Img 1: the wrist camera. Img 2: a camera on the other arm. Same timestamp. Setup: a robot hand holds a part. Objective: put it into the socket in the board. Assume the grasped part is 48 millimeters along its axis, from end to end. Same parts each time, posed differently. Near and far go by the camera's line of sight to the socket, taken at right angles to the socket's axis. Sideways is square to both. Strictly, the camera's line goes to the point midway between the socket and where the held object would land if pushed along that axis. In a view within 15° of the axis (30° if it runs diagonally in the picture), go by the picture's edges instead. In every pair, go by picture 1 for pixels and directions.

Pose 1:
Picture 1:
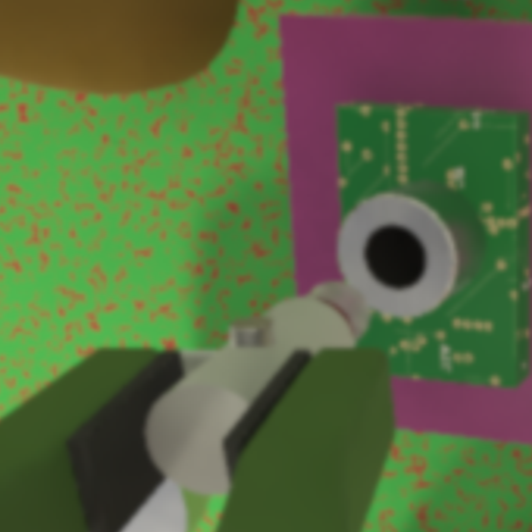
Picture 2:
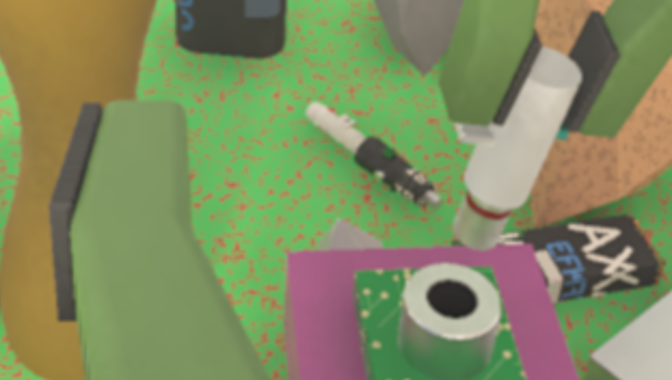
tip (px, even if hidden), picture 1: (338, 311)
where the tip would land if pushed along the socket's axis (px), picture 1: (404, 273)
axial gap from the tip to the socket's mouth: 24.6 mm

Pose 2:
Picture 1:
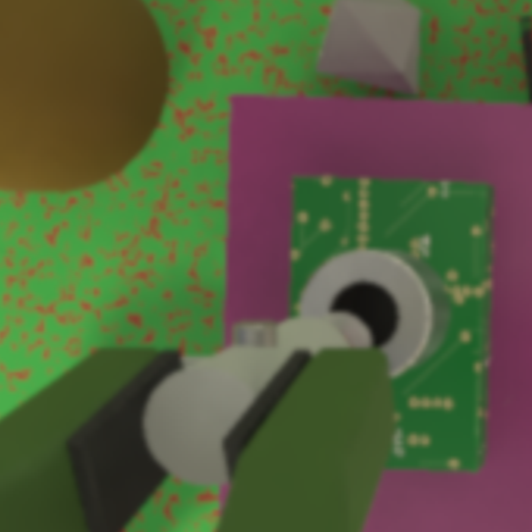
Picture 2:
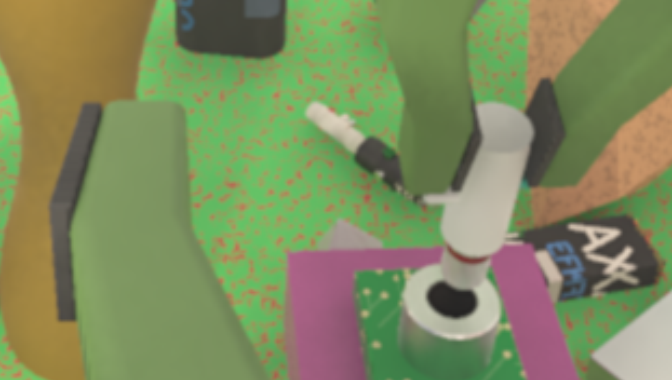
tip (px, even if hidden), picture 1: (340, 343)
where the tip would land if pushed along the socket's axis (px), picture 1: (364, 337)
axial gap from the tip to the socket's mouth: 13.1 mm
